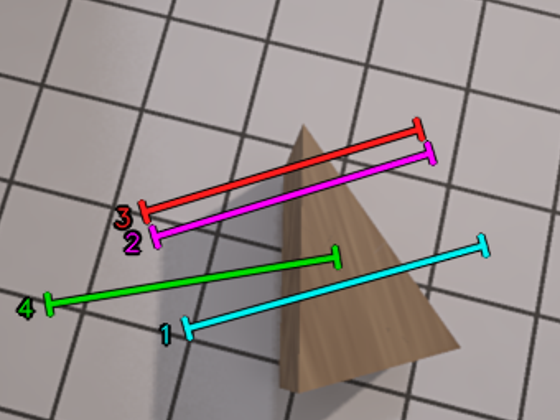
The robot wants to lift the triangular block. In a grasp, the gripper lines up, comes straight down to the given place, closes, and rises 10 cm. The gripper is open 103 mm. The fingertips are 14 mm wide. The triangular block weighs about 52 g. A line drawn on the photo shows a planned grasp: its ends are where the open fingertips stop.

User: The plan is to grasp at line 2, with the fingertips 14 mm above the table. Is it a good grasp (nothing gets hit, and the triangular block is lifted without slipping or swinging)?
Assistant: Yes
